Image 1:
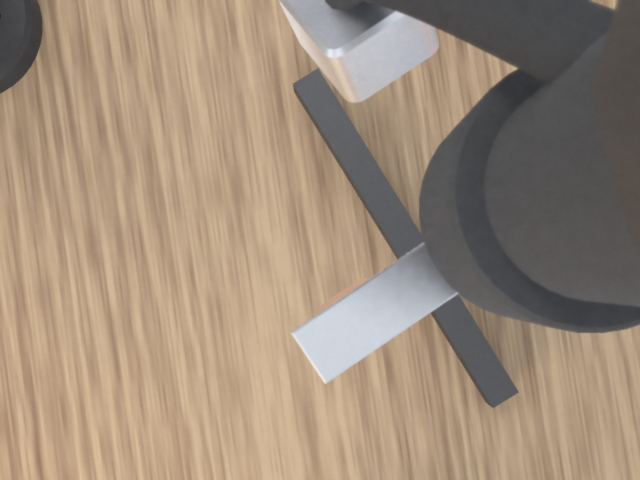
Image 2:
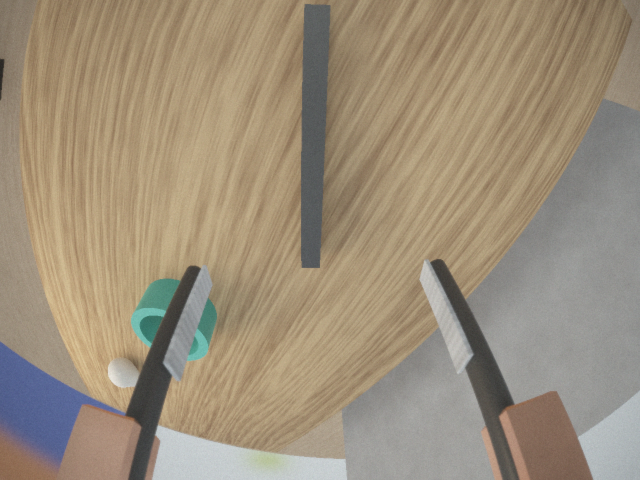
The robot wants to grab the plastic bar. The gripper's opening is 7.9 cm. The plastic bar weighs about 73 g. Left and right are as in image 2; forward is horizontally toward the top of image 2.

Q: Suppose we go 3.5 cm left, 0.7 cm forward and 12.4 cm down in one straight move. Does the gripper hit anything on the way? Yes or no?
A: No
